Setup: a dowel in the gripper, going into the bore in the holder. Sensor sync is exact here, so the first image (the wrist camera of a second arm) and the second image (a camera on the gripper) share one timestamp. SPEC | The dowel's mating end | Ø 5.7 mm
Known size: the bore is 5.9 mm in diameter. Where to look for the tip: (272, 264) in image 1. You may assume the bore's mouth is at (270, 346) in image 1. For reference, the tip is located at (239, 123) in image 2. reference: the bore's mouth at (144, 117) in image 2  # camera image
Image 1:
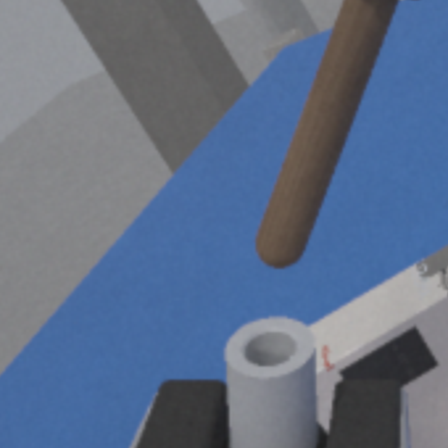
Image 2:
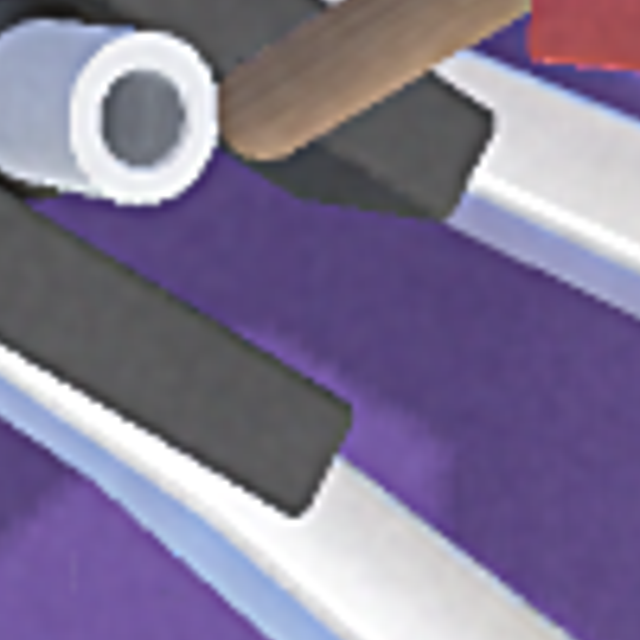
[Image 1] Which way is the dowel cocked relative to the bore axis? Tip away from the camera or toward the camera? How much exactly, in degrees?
toward, 6°
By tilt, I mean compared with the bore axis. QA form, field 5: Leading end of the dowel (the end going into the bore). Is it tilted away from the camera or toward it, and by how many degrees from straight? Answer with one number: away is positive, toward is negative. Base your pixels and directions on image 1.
-6°
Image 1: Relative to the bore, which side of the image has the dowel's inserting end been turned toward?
Left
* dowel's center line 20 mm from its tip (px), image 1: (333, 100)
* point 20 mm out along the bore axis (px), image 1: (264, 192)
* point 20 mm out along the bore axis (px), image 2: (320, 147)
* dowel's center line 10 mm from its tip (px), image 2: (329, 67)
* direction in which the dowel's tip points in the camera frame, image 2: [-0.49, 0.40, 0.78]
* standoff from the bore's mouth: 10.8 mm
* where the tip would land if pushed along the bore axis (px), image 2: (147, 108)
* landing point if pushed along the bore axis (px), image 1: (275, 345)
